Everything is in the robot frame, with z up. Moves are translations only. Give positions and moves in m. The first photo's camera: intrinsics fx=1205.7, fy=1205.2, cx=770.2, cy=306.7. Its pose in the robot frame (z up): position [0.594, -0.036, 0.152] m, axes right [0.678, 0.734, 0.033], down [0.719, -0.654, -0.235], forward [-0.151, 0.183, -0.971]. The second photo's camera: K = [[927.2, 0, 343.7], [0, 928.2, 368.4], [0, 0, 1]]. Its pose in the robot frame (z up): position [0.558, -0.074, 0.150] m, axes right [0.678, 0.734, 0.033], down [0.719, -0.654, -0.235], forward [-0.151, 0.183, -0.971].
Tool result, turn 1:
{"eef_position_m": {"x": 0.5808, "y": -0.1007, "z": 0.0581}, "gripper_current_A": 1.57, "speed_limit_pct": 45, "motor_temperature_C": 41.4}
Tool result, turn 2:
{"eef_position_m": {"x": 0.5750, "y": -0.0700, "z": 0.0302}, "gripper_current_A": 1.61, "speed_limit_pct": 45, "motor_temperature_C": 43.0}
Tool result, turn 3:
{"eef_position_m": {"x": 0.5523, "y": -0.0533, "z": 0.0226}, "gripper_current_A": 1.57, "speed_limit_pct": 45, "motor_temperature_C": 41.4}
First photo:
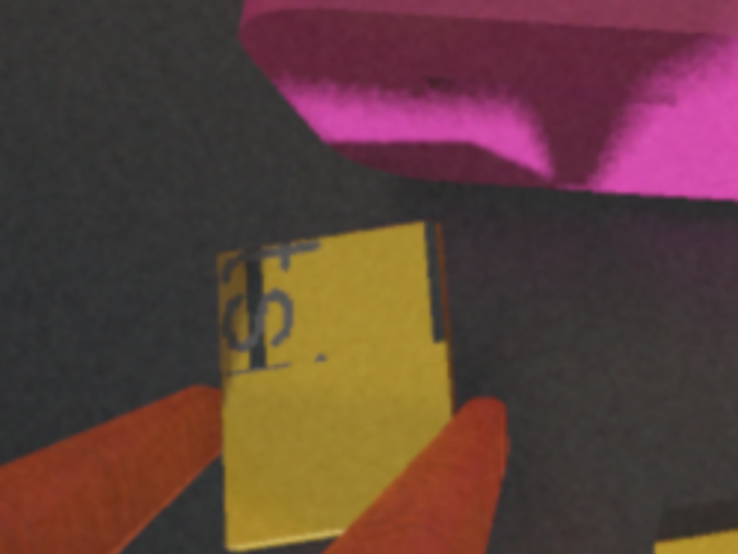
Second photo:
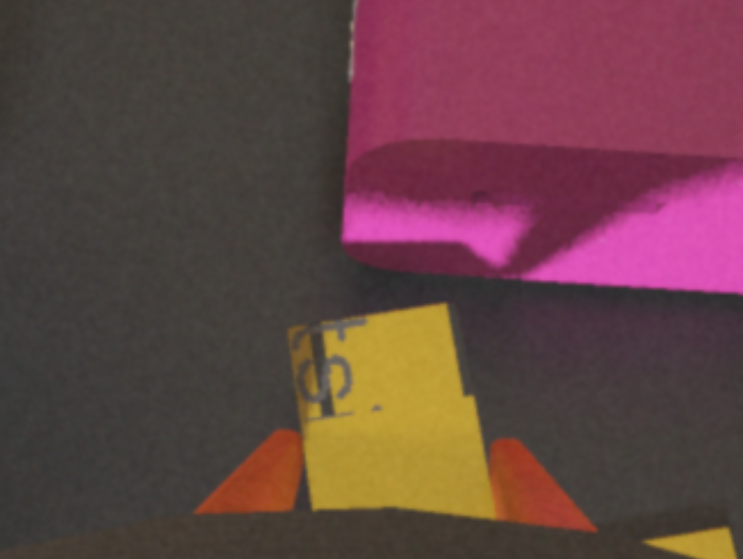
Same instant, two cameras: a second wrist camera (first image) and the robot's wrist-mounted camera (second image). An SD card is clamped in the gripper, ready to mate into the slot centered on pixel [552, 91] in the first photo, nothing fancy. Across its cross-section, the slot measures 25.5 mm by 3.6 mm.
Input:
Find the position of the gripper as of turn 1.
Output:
{"x": 0.5808, "y": -0.1007, "z": 0.0581}
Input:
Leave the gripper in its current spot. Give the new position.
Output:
{"x": 0.5523, "y": -0.0533, "z": 0.0226}
